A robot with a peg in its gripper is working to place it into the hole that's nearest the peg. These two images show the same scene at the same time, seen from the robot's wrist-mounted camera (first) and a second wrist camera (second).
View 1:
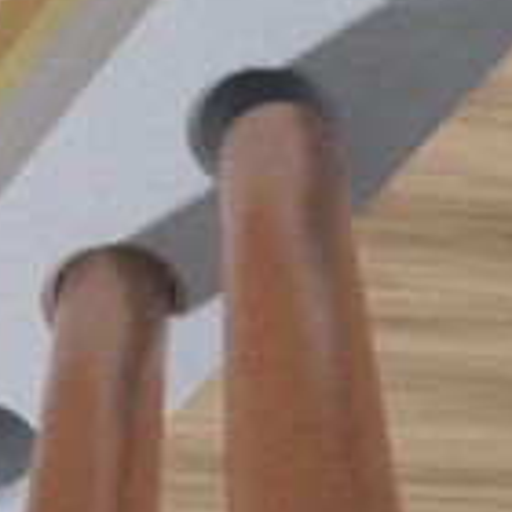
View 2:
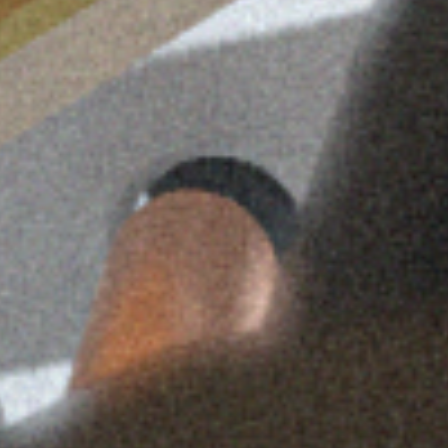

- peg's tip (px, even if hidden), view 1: (279, 150)
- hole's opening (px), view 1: (263, 129)
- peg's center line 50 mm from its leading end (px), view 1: (308, 458)
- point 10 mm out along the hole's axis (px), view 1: (266, 173)
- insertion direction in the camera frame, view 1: [-0.08, -0.46, 0.89]
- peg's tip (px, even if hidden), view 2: (192, 272)
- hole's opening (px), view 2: (216, 255)
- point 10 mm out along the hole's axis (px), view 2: (207, 307)
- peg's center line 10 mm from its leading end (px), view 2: (181, 327)
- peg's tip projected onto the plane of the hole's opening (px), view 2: (197, 248)
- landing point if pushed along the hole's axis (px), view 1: (277, 129)
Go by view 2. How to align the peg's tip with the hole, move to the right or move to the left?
right
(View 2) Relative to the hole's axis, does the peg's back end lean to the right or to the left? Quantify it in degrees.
0°
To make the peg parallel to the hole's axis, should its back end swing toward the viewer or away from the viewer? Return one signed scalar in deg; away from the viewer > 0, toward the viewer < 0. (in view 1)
0
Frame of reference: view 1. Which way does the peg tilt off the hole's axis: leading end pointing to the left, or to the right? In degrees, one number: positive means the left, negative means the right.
0
